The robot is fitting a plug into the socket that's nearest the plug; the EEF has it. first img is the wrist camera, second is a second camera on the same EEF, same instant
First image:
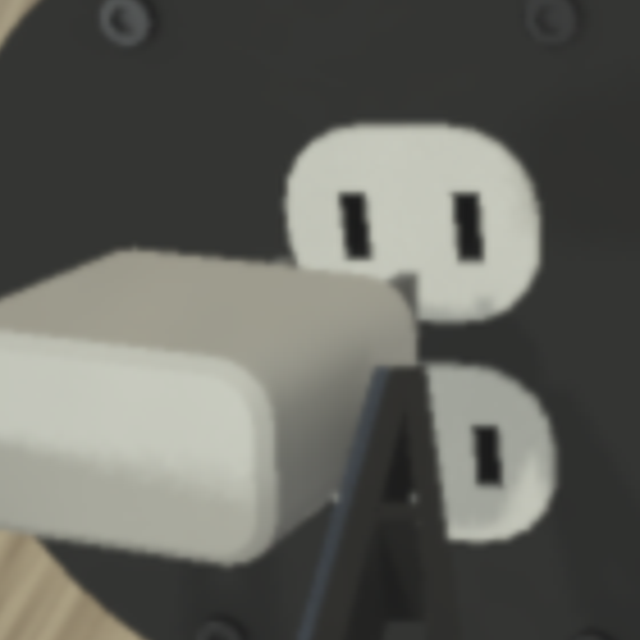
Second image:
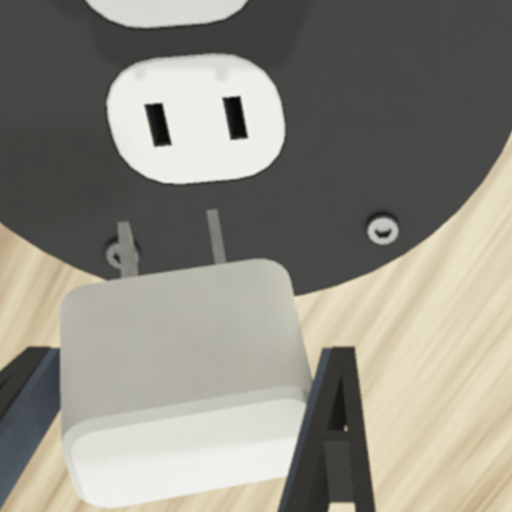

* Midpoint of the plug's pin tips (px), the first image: [349, 296]
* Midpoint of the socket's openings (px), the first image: [411, 226]
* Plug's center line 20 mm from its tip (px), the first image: [248, 353]
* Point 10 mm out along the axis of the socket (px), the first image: [387, 259]
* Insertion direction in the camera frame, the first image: [0.13, -0.40, 0.91]
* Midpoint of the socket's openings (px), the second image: [196, 121]
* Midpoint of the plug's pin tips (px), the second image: [171, 231]
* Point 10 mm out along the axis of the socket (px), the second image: [191, 148]
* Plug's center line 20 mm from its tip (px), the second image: [181, 318]
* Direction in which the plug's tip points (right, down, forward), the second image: [-0.27, -0.66, 0.70]
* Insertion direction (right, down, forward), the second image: [-0.13, -0.58, 0.80]
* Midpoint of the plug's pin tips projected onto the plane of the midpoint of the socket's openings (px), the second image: [188, 142]
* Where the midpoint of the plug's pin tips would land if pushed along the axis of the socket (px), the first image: [427, 195]

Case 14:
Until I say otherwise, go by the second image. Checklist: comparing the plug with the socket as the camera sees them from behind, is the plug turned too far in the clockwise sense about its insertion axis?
Yes

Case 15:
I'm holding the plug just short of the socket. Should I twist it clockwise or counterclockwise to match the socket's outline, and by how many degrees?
Counterclockwise, 2.4 degrees.

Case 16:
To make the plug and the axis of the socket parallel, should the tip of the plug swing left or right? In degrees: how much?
10.3° right

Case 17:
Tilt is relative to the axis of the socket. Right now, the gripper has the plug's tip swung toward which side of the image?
Left

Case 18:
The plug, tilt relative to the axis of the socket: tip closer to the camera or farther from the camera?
Closer

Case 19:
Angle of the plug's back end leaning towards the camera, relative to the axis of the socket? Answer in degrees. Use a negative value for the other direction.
-4.0

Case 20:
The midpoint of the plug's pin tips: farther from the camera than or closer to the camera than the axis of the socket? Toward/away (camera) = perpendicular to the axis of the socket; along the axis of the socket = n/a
Farther

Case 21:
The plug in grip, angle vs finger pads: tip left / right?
Left
